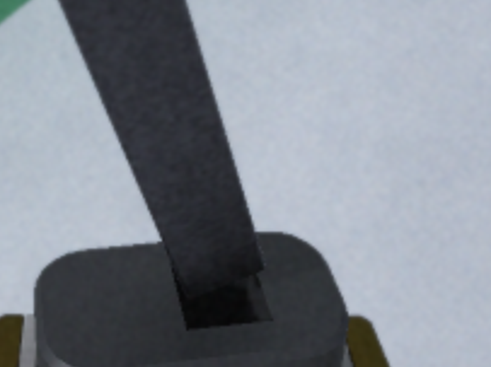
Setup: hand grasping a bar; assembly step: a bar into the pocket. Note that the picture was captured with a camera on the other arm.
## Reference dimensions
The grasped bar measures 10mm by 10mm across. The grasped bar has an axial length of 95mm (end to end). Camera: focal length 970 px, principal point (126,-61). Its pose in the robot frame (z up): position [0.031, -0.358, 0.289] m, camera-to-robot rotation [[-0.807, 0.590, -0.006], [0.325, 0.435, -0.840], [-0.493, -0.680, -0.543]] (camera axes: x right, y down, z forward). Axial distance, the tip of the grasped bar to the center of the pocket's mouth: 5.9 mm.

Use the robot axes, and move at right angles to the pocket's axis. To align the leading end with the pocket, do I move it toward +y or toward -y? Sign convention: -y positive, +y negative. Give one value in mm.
-1.4
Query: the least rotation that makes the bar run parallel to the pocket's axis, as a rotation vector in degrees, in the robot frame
[8, -19, 5]
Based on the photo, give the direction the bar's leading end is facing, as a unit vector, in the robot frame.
[0.22, -0.17, -0.96]
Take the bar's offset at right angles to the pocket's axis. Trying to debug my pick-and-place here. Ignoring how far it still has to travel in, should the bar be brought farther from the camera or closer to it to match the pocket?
Closer
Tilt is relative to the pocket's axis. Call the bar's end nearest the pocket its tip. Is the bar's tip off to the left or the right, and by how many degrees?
The right, 12°
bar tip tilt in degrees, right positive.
12
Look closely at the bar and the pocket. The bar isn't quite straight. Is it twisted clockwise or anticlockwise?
anticlockwise
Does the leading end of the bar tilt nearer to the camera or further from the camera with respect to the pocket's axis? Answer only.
further
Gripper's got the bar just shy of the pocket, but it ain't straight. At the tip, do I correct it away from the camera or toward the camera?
Toward
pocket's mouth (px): (220,291)
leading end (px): (213,247)
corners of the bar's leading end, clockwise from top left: (161,228), (237,198), (267,268), (186,300)
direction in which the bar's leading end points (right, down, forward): [0.24, 0.71, 0.66]
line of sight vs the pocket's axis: 43 degrees
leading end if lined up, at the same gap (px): (222,254)
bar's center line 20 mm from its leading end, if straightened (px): (222,112)
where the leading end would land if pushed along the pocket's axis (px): (210,283)
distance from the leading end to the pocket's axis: 1.5 mm
